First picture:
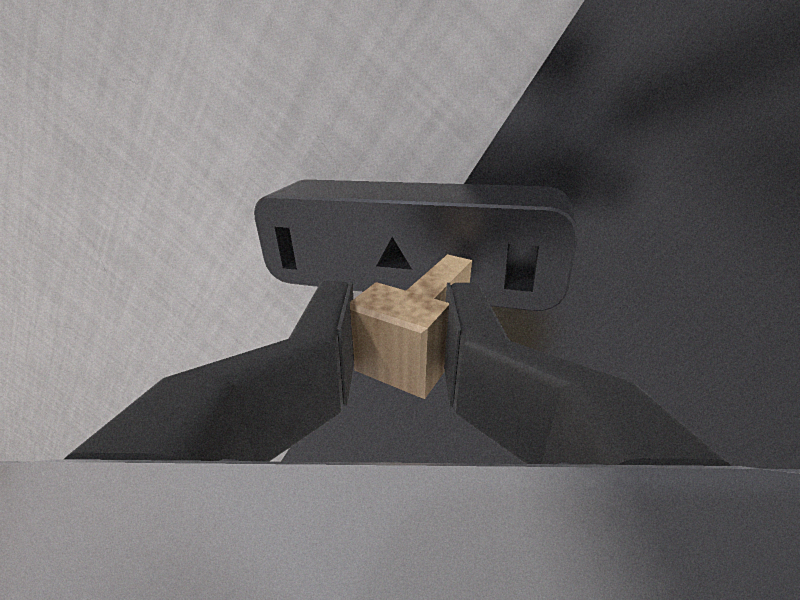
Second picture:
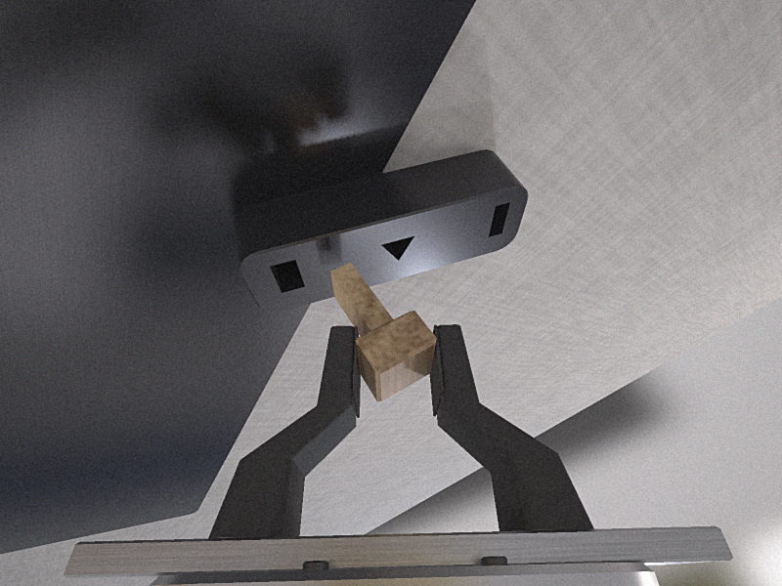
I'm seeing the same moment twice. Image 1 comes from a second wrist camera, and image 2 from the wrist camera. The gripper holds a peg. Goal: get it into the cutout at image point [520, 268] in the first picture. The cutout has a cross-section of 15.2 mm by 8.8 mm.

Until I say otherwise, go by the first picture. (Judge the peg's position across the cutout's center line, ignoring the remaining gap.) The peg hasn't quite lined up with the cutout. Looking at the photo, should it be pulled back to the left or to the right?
It should be pulled back to the right.
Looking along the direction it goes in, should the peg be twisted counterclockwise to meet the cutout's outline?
Yes.
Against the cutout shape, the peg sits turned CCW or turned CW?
CW
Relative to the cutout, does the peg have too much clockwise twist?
Yes.
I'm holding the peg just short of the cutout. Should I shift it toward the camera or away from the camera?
I should shift it toward the camera.
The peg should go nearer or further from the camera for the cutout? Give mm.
Nearer, 4 mm.
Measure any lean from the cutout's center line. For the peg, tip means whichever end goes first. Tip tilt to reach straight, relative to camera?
3° away from the camera.
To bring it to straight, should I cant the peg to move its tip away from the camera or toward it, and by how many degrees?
Tip away from the camera, 3°
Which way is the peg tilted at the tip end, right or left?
Right
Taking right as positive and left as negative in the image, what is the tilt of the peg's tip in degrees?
13°
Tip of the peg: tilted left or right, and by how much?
Right by 13°
